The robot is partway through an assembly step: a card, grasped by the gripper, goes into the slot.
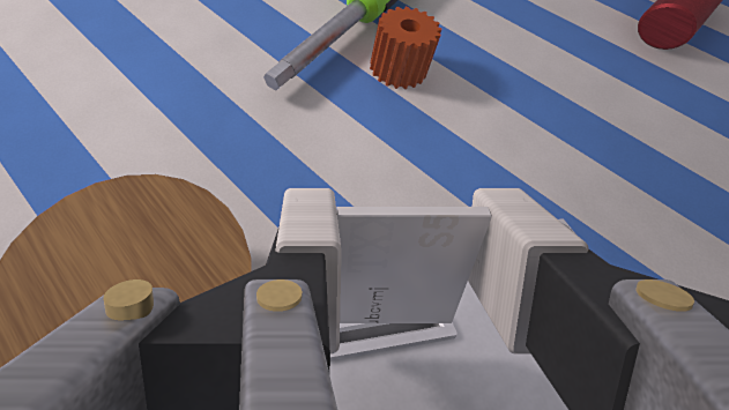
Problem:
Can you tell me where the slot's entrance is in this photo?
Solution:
(386, 328)
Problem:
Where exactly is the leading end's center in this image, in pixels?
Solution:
(390, 319)
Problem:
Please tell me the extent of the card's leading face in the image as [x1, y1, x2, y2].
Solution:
[331, 314, 451, 323]
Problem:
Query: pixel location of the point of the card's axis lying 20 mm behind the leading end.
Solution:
(403, 257)
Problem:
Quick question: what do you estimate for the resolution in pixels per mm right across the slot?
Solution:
4.7
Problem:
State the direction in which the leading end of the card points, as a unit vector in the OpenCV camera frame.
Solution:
[0.00, 0.78, 0.63]
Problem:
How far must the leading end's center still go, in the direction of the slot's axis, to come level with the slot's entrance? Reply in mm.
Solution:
9 mm
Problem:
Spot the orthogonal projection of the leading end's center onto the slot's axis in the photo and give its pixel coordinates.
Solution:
(391, 305)
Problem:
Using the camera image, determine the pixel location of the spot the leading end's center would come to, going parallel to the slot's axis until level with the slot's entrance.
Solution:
(385, 342)
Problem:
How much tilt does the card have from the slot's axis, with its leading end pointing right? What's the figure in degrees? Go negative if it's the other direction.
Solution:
1
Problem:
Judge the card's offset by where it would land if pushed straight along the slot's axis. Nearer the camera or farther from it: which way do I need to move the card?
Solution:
Farther from it.
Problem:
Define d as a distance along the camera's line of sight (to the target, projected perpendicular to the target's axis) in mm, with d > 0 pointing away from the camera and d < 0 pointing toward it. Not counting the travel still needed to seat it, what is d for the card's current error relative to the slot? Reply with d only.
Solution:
-3
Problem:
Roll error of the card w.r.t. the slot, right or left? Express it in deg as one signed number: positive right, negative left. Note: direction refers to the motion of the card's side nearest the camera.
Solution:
-10
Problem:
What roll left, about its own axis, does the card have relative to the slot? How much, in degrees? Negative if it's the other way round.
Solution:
10
